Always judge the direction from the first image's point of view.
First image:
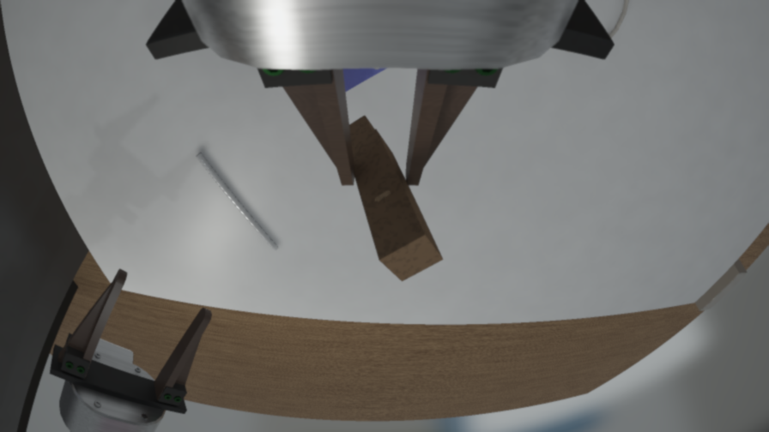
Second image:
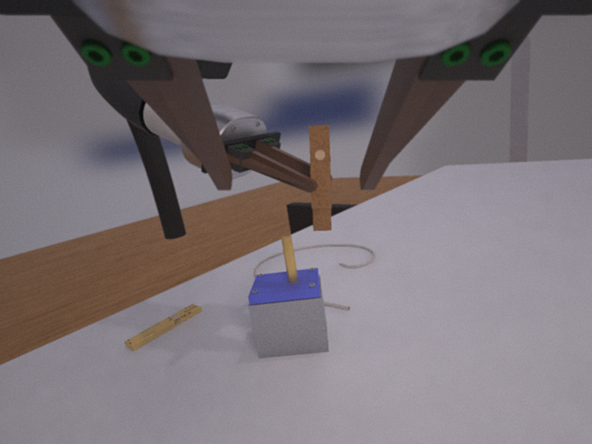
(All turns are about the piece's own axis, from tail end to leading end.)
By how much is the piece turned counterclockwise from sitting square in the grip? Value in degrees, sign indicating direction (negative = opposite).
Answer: 30
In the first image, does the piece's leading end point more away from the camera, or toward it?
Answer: Away
